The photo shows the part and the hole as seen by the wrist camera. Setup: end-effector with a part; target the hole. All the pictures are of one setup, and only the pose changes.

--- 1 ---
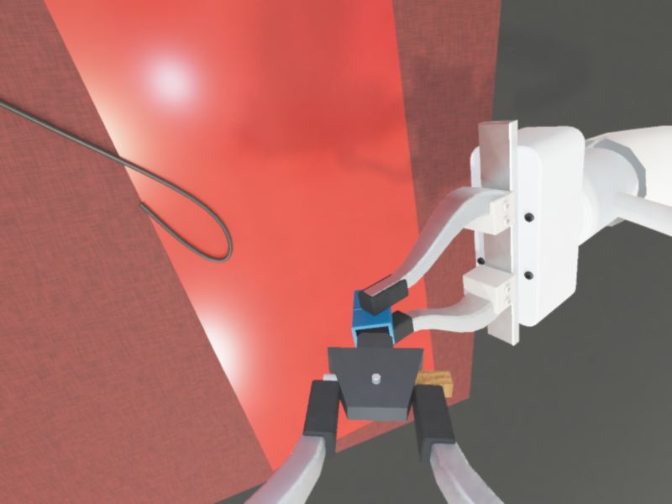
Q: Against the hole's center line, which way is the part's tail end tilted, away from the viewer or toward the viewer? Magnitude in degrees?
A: away, 1.3°
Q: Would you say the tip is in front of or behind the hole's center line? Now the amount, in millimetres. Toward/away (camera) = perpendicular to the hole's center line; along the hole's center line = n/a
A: in front, 7.5 mm
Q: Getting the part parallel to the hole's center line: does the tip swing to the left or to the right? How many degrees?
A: right, 0.3°
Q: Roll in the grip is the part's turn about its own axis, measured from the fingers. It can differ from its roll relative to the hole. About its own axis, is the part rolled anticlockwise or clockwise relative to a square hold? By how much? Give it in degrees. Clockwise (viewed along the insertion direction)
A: anticlockwise, 1.8°
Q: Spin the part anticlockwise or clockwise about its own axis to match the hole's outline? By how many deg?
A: anticlockwise, 9.0°
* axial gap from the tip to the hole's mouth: 11.3 mm

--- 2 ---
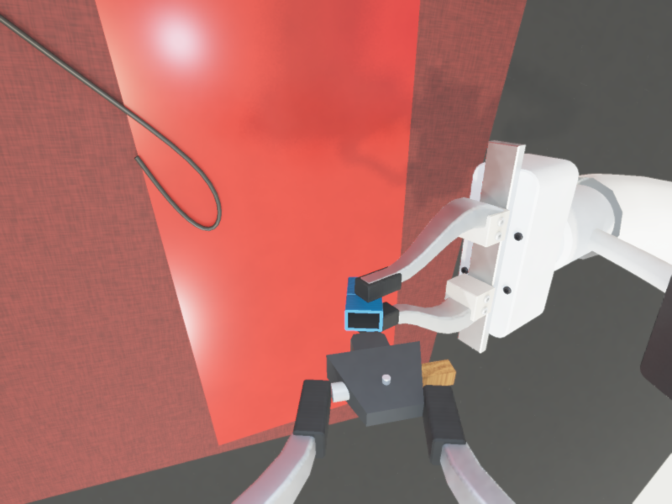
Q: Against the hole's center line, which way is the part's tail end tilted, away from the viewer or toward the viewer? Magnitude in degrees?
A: away, 3.5°
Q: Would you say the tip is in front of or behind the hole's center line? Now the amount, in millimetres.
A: in front, 7.6 mm
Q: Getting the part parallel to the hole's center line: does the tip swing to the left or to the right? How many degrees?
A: right, 15.5°
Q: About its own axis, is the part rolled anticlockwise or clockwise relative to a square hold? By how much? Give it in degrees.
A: clockwise, 0.5°
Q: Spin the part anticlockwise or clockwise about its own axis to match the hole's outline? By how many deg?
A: 0.0°
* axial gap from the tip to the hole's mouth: 21.7 mm

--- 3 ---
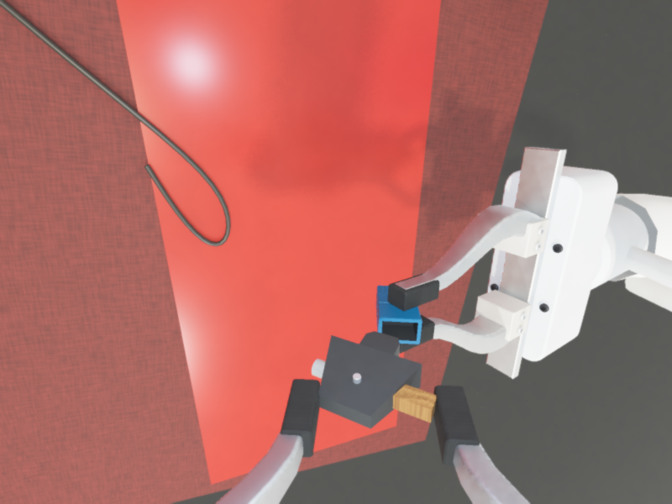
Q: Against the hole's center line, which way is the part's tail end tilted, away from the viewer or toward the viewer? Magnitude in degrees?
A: away, 6.1°
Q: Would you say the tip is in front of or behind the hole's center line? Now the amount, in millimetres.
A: in front, 1.1 mm
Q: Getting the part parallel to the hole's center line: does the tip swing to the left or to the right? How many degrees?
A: left, 24.9°
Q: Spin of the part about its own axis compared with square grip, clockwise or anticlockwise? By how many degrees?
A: anticlockwise, 2.1°
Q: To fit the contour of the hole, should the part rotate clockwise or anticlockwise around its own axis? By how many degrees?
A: clockwise, 1.1°
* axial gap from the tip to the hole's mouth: 7.0 mm

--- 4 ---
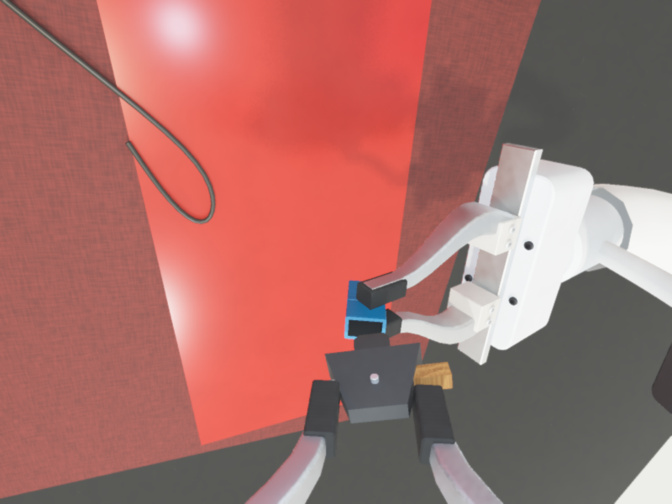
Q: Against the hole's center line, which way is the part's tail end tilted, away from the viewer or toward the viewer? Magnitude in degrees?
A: away, 0.2°
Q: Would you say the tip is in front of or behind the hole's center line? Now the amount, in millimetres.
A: in front, 2.0 mm
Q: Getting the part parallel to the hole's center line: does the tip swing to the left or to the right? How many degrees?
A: right, 2.8°
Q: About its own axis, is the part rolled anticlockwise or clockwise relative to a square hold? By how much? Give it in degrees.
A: anticlockwise, 8.9°
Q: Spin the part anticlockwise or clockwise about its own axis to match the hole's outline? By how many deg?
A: clockwise, 11.8°
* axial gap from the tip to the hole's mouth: 9.3 mm

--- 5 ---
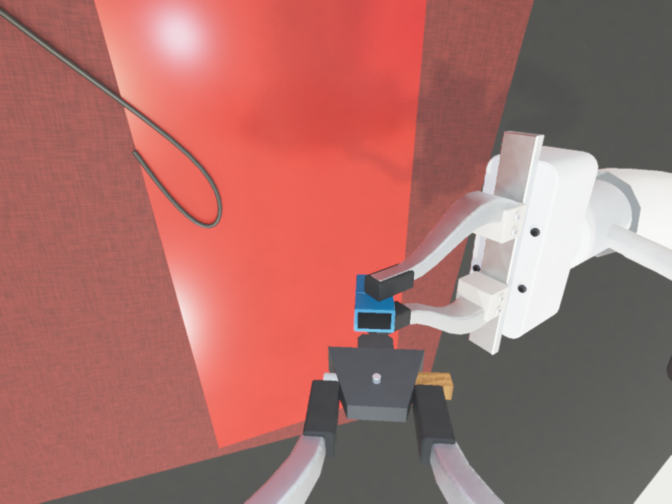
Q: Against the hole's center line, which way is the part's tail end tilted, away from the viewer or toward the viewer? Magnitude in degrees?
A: 0.0°
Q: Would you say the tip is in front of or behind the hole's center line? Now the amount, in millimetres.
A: 0.0 mm
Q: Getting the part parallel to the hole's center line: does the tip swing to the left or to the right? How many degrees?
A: 0.0°
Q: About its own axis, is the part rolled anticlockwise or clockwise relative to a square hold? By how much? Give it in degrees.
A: 0.0°
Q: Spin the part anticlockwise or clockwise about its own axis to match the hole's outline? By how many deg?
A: 0.0°
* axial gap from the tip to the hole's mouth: 12.3 mm

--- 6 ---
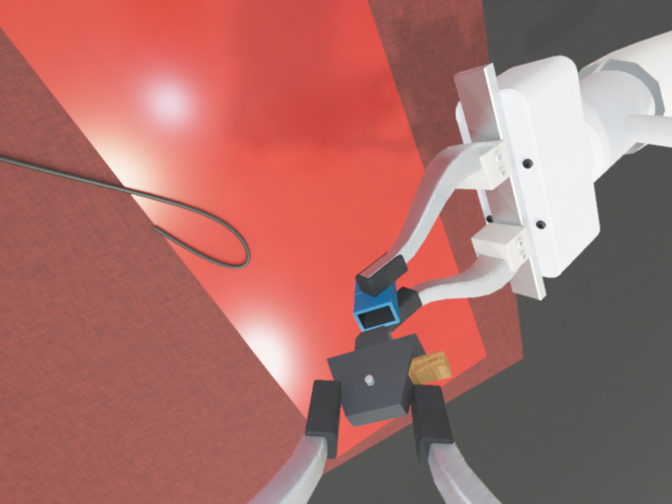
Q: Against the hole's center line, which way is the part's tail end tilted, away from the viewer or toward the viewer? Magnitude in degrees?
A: away, 3.6°
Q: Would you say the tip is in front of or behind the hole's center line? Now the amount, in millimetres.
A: in front, 1.7 mm
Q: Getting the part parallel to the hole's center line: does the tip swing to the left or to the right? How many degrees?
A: left, 0.5°
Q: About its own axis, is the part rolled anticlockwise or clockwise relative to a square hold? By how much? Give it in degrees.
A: anticlockwise, 25.4°
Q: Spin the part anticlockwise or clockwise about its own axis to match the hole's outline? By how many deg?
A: clockwise, 2.5°
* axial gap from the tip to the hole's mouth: 11.8 mm

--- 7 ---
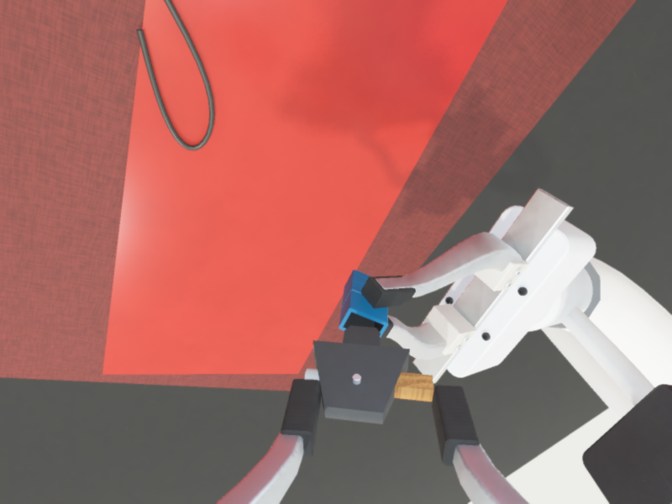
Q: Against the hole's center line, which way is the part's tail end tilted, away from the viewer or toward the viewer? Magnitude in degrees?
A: away, 6.8°
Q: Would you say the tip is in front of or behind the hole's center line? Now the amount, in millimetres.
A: in front, 0.1 mm
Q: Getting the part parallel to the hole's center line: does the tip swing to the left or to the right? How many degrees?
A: left, 3.1°
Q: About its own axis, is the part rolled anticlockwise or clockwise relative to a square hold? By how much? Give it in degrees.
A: anticlockwise, 0.3°
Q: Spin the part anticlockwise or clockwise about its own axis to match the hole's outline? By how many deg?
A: clockwise, 24.1°
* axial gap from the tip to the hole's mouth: 3.5 mm

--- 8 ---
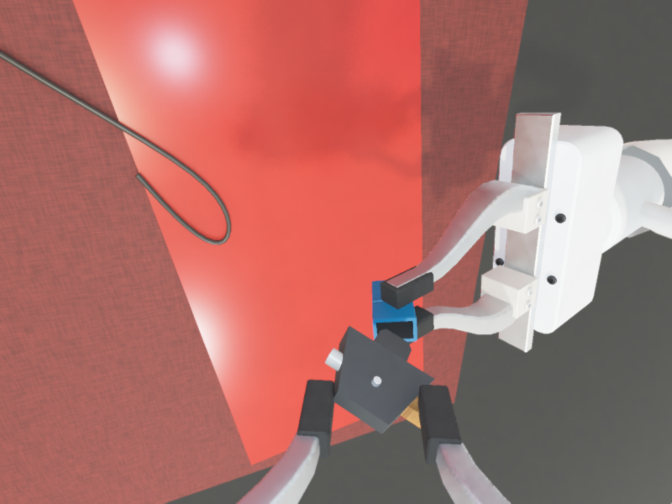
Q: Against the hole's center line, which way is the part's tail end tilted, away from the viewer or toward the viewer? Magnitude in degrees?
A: away, 0.8°
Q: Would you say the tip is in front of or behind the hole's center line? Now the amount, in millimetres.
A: behind, 1.6 mm
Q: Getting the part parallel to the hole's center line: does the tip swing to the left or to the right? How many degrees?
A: left, 21.1°
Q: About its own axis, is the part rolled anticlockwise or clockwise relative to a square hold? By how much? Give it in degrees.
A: clockwise, 21.6°
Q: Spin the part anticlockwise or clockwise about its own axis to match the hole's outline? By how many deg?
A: anticlockwise, 28.1°
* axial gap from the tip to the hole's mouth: 3.7 mm
